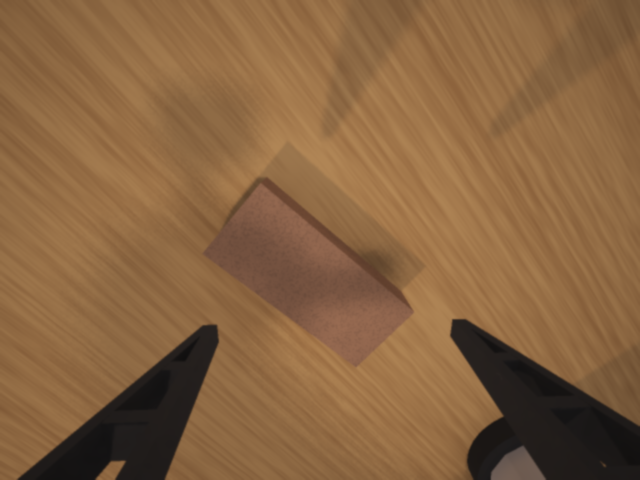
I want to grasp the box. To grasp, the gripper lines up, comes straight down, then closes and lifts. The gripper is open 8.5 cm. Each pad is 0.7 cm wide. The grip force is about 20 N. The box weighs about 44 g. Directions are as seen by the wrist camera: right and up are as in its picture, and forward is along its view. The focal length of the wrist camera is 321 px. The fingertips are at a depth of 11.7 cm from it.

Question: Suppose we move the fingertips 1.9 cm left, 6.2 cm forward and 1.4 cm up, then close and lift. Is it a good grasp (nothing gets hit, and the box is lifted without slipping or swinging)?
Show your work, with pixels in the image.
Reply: Open fingertips: (220, 276) and (372, 273)
Their height above the table: 3.3 cm
Way in: clear.
Between the pads: nothing. They close 0.4 cm short of it.
Answer: No

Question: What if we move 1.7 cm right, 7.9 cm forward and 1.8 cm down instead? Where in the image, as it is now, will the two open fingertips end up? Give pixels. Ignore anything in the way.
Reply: (288, 325) and (427, 322)

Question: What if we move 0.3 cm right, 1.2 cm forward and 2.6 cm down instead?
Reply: (234, 391) and (445, 384)

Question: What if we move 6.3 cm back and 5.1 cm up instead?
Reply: (97, 131) and (597, 131)

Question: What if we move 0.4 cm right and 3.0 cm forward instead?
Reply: (247, 314) and (433, 310)
